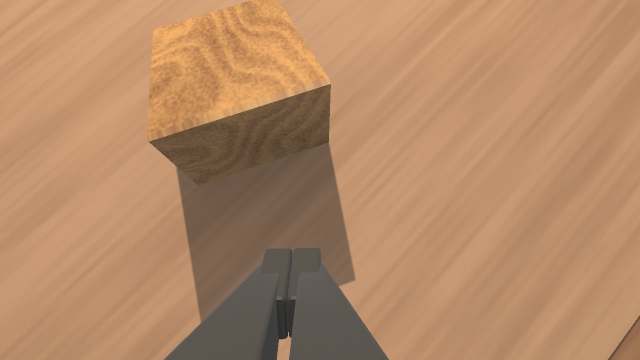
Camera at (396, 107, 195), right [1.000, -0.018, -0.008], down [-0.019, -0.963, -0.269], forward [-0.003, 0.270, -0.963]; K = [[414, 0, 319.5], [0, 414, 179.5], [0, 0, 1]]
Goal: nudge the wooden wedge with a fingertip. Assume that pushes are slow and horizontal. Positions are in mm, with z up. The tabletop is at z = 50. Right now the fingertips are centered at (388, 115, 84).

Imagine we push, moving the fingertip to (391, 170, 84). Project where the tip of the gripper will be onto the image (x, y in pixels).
(302, 78)

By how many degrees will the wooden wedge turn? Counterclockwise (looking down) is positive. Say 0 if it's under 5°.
20

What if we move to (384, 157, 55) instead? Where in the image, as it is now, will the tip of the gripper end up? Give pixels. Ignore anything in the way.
(286, 153)

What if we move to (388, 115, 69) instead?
(297, 269)

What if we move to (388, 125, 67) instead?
(297, 238)

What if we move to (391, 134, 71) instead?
(304, 206)
